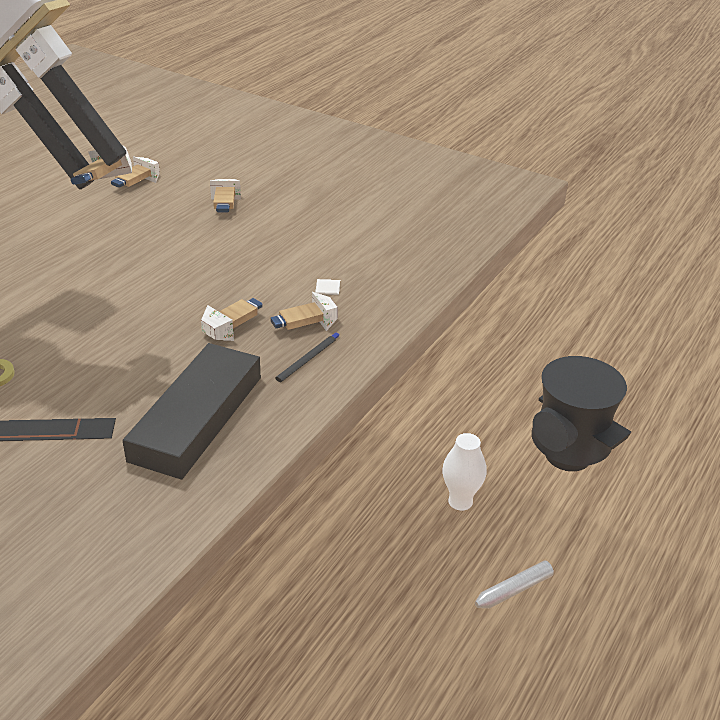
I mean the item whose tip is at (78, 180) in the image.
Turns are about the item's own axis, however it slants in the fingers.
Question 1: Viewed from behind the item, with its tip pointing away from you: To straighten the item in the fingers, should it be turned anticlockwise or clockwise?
clockwise
